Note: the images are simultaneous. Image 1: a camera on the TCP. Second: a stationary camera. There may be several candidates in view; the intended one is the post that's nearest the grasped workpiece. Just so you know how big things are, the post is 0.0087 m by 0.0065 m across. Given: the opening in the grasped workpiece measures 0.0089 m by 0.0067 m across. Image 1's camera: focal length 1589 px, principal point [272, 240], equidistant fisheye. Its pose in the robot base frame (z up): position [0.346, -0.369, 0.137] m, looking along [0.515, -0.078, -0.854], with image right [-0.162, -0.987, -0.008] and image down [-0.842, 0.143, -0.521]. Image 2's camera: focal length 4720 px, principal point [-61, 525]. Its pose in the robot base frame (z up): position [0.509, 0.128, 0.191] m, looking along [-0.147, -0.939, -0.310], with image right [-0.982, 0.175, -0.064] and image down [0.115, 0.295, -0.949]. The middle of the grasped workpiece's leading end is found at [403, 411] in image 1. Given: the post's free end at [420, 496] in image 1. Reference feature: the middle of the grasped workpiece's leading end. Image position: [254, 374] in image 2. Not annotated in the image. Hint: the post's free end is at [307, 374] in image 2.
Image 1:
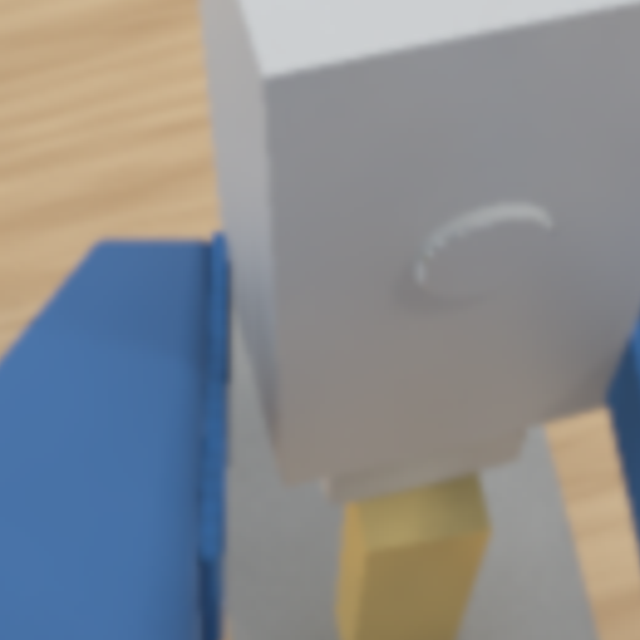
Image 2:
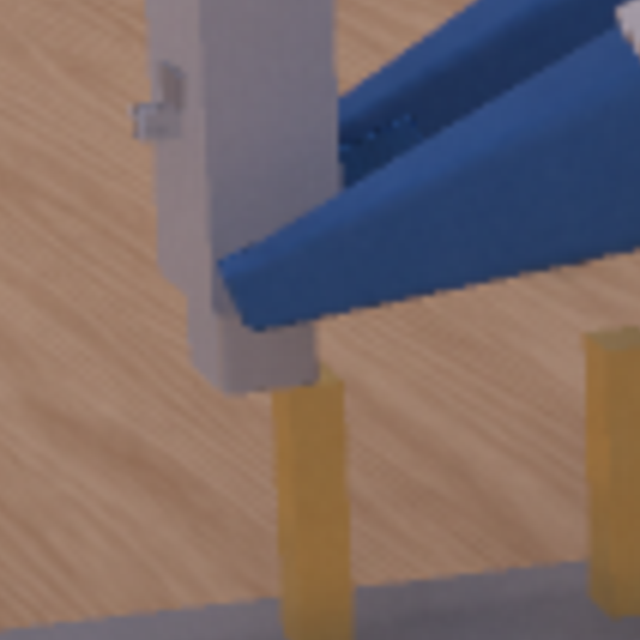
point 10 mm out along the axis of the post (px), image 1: [432, 436]
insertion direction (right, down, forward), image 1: [0.01, 0.52, 0.85]
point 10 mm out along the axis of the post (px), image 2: [303, 291]
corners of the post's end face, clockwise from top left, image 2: [270, 367], [324, 361], [343, 381], [289, 387]
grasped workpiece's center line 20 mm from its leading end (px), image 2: [247, 208]
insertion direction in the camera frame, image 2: [0.06, 0.95, 0.31]
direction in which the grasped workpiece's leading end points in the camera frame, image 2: [0.06, 0.94, 0.32]
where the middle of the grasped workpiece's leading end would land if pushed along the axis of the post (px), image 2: [254, 379]
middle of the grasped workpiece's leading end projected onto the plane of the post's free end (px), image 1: [403, 414]
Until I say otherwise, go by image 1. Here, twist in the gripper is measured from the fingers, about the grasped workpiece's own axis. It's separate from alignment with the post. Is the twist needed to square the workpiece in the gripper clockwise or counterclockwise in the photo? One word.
clockwise
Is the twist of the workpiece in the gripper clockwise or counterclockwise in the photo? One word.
counterclockwise
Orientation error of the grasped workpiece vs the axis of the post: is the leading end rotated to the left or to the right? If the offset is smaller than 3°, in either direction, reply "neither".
neither
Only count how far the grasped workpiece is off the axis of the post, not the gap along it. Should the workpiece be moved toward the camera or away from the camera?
toward the camera
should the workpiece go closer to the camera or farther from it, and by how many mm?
closer to the camera, 6 mm
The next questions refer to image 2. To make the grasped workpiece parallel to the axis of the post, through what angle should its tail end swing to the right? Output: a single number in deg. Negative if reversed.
0
